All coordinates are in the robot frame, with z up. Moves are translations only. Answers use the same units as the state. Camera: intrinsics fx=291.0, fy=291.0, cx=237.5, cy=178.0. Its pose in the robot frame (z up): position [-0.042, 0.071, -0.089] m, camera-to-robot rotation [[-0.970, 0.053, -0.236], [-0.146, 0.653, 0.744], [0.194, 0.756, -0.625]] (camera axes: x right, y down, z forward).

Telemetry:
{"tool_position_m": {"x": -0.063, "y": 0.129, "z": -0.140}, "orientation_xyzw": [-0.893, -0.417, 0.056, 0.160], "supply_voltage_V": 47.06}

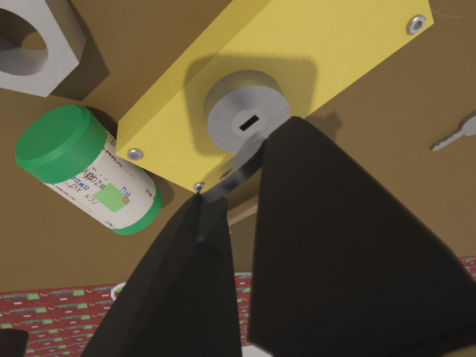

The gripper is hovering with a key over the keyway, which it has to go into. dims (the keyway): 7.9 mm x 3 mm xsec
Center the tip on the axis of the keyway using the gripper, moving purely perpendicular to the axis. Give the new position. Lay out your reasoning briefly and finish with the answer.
Now at {"x": -0.063, "y": 0.129, "z": -0.140}
Move by {"x": 0.001, "y": 0.001, "z": 0.000}
x: -0.063 + 0.001 = -0.062
y: 0.129 + 0.001 = 0.130
z: -0.140 + 0.000 = -0.140
Answer: {"x": -0.062, "y": 0.130, "z": -0.140}
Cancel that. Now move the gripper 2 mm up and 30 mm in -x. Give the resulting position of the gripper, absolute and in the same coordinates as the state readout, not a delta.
{"x": -0.093, "y": 0.129, "z": -0.138}
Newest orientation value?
[-0.893, -0.417, 0.056, 0.160]
